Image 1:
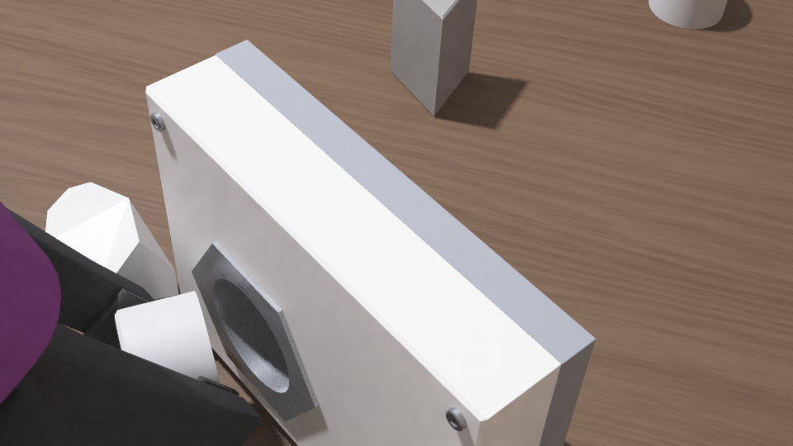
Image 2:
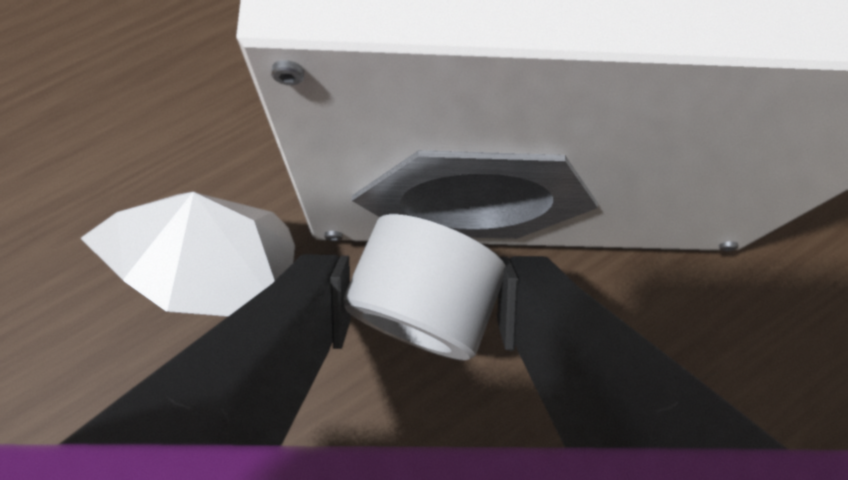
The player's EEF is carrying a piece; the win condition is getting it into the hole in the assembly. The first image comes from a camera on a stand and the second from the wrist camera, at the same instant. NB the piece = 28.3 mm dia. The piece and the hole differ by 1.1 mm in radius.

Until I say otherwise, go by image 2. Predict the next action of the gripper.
Tilt the piece's rear end 21 degrees right, pivoting on its leading end. Move the piece 7.1 mm right and 5.0 mm toward the camera. Then push it straight in.
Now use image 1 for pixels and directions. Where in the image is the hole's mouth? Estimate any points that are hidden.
[250, 336]
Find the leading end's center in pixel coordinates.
[209, 349]
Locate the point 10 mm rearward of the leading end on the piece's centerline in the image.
[166, 360]
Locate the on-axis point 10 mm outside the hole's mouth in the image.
[213, 358]
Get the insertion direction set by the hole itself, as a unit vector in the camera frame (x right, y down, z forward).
[0.76, -0.45, 0.47]
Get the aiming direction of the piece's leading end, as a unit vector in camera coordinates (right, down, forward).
[0.94, -0.23, 0.24]
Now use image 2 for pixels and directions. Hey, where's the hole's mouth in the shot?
[475, 204]
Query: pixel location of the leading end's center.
[441, 248]
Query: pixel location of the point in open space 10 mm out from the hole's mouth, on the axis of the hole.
[476, 252]
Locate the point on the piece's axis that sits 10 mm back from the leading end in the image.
[423, 292]
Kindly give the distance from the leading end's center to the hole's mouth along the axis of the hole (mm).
7.6
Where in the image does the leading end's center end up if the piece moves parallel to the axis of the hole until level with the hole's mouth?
[441, 213]
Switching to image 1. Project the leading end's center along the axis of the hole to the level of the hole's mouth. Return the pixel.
[235, 333]
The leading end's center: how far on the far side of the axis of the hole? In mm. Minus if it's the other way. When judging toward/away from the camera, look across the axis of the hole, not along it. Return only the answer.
8.4
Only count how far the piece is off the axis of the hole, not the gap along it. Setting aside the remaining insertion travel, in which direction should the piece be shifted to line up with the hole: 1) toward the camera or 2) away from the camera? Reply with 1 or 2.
1
